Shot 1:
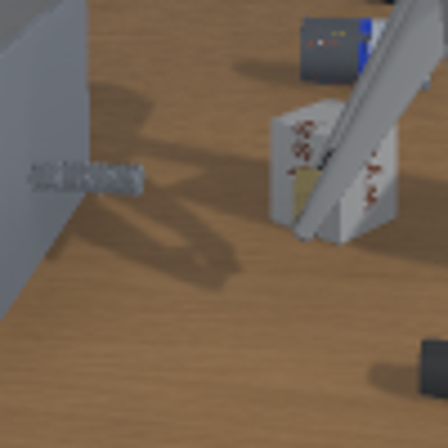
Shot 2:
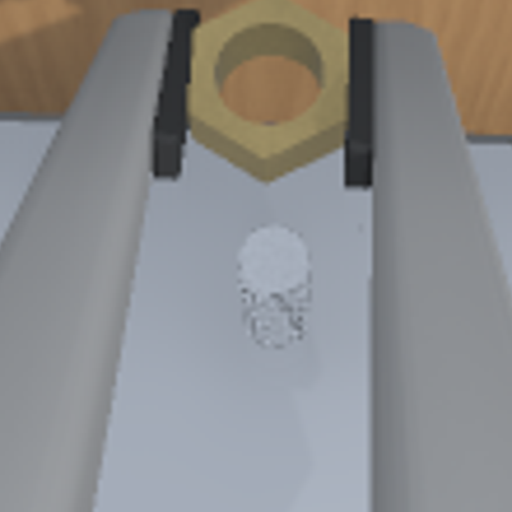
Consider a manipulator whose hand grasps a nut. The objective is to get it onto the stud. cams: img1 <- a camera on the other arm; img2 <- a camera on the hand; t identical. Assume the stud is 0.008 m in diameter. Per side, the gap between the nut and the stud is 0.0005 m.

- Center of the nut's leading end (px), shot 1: [295, 197]
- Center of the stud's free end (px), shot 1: [141, 180]
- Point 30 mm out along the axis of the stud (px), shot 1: [257, 184]
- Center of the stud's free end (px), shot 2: [273, 258]
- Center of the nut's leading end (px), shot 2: [270, 103]
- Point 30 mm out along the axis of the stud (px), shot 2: [268, 169]
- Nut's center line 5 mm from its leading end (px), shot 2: [269, 81]
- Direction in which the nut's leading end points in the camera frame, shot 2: [0.01, 0.40, 0.92]
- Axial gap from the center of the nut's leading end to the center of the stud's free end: 39.5 mm
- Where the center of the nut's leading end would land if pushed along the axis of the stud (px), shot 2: [276, 234]
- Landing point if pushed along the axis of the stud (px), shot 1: [141, 190]
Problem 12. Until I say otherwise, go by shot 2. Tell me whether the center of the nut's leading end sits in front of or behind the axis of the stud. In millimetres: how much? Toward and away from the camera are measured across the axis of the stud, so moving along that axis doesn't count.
2.6 mm behind
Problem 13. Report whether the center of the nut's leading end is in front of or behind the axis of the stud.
Behind
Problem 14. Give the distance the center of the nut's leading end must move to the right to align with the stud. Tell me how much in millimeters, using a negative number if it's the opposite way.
-0.5
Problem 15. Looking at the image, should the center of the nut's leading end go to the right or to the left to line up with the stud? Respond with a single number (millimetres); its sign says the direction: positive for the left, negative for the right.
0.5
